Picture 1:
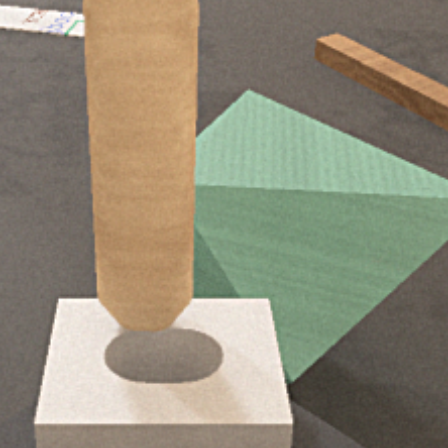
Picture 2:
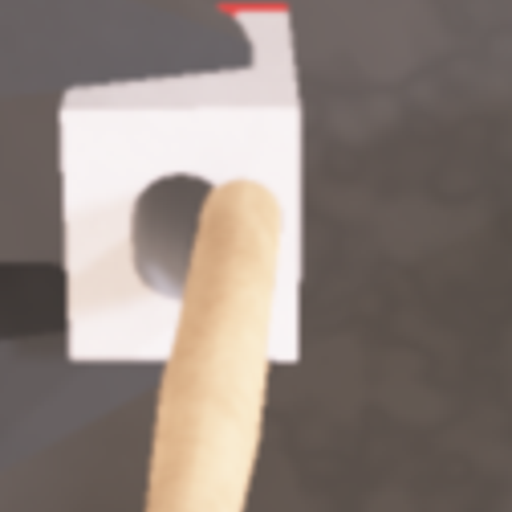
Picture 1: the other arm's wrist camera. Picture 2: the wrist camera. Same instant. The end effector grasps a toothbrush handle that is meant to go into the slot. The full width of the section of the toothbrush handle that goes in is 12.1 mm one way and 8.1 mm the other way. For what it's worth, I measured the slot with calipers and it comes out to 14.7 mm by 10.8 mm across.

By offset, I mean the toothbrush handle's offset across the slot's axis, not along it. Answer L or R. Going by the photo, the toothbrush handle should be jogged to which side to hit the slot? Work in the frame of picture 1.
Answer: R

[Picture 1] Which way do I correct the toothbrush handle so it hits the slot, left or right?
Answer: right

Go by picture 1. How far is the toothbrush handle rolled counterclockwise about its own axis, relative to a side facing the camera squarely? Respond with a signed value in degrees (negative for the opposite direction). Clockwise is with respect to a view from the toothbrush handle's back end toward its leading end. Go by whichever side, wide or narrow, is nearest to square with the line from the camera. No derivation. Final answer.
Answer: -7

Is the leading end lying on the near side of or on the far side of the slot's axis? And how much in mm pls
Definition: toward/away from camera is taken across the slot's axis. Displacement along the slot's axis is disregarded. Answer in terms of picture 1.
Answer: 6.6 mm to the far side

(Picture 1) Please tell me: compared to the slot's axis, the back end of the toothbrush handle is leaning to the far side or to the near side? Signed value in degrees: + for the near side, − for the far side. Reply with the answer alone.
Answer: +4

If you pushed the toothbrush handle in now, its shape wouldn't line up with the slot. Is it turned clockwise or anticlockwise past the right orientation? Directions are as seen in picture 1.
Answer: It's turned clockwise past it.

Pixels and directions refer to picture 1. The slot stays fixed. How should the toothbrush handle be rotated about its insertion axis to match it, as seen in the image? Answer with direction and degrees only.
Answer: counterclockwise 5 degrees

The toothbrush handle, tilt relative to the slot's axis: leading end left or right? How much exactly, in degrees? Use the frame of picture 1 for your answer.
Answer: 0 degrees

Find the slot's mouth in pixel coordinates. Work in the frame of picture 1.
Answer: (163, 354)

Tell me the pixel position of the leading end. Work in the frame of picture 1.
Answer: (145, 318)

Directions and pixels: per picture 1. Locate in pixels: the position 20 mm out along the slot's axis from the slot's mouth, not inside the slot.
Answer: (163, 210)

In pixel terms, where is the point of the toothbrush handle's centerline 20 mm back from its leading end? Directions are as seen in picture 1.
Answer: (143, 186)

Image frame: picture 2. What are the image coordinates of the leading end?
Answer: (243, 218)

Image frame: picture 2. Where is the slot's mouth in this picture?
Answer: (181, 237)

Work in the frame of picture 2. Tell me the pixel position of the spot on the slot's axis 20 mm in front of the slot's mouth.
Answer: (176, 321)

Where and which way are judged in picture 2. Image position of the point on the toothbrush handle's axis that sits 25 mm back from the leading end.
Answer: (225, 324)

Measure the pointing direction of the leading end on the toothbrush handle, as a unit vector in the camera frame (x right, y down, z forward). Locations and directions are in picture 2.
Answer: [0.16, -0.33, 0.93]

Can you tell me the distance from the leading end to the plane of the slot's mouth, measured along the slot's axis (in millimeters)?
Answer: 0.7

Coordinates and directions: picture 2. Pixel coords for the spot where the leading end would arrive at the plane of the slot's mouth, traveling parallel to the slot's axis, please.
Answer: (243, 216)

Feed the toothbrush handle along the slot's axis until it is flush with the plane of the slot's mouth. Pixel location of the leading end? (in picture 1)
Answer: (145, 322)
